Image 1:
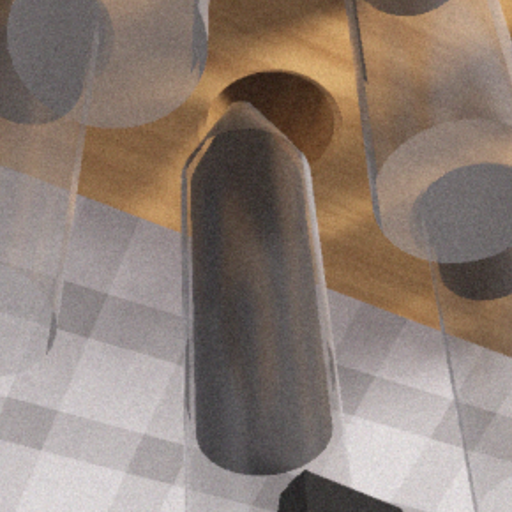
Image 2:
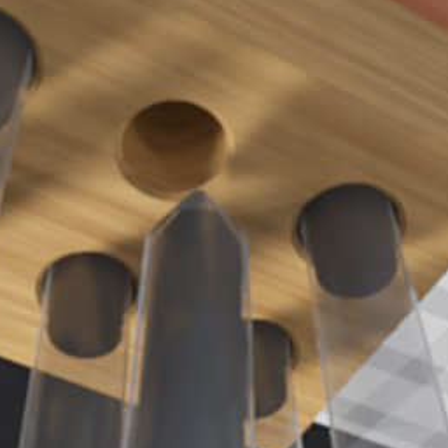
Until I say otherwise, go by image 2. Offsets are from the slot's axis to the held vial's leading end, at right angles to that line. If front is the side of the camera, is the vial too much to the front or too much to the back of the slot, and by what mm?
Too much to the back, 6.3 mm.

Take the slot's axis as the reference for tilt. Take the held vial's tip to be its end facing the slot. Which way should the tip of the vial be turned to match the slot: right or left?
Left

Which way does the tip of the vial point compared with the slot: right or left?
Right

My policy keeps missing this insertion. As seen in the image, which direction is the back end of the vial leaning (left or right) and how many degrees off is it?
Left, 2 degrees

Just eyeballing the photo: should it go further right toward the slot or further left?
It should go further left.
